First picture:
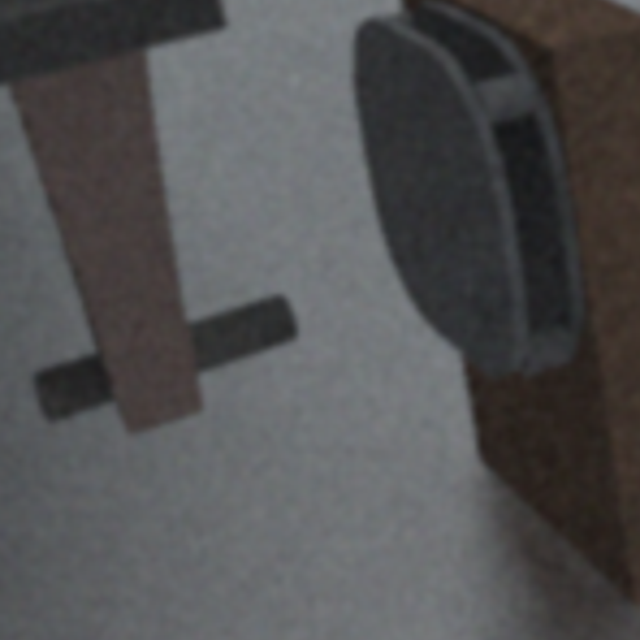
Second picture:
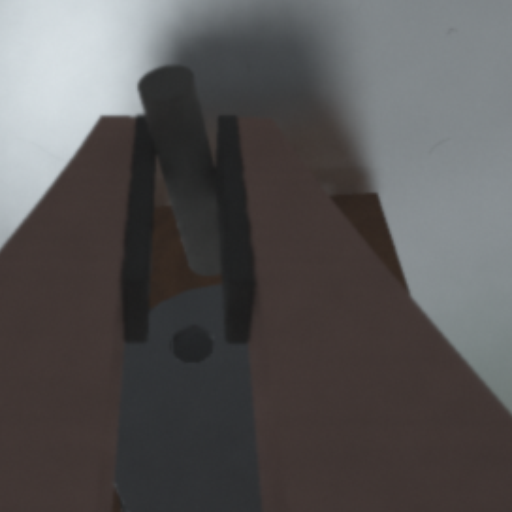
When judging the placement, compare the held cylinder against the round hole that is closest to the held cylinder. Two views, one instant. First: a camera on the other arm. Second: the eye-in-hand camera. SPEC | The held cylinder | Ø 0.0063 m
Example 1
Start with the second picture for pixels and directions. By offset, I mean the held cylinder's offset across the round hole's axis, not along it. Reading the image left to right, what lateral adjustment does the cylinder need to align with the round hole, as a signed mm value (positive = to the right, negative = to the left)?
-4 mm
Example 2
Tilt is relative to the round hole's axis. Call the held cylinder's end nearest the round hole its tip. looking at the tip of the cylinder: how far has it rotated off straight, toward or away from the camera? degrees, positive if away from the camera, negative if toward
+2.1°
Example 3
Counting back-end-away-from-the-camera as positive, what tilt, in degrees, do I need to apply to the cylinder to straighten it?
2.1 degrees
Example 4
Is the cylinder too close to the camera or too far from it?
Too close
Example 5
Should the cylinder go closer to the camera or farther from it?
Farther
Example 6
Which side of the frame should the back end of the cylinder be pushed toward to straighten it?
Right
